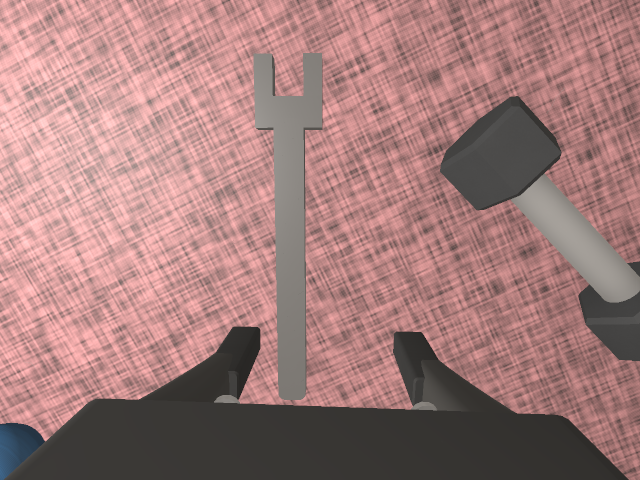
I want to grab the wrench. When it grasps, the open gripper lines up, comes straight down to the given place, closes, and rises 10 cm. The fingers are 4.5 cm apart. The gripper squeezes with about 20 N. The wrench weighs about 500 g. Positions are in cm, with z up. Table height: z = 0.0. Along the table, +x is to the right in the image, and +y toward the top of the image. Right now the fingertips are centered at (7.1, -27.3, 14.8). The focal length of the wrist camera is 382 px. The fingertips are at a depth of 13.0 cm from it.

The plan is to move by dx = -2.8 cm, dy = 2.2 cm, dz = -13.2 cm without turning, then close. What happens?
The fingers miss it, and close on air.

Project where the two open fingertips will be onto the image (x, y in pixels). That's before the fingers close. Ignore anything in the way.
(254, 228) and (320, 229)

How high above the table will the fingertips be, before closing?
1.6 cm
